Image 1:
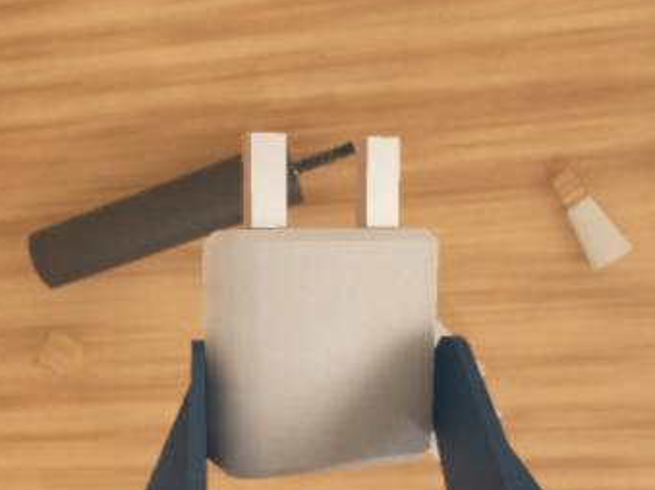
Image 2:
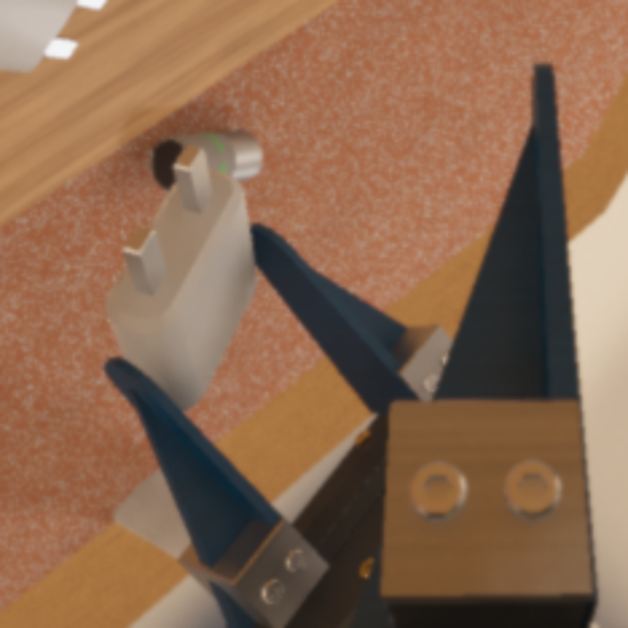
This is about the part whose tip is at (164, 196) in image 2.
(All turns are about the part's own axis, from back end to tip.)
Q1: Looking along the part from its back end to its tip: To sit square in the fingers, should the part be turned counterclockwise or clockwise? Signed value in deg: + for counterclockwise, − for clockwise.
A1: 18

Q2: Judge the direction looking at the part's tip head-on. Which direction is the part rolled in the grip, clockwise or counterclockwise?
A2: counterclockwise

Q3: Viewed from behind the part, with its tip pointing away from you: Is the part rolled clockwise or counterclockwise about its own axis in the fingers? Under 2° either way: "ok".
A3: clockwise
